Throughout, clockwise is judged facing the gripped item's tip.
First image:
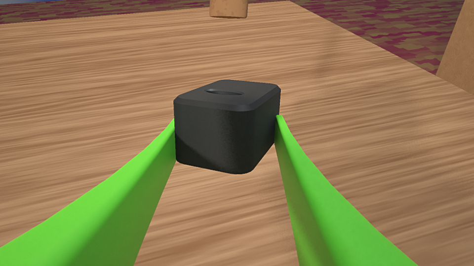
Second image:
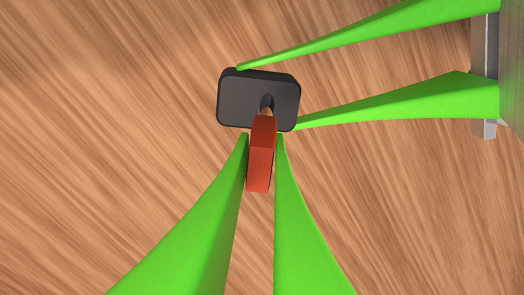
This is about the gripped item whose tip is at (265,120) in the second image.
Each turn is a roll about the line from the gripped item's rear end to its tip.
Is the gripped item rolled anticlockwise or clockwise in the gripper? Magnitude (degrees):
6 deg anticlockwise
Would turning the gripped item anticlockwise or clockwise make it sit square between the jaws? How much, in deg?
6 deg clockwise
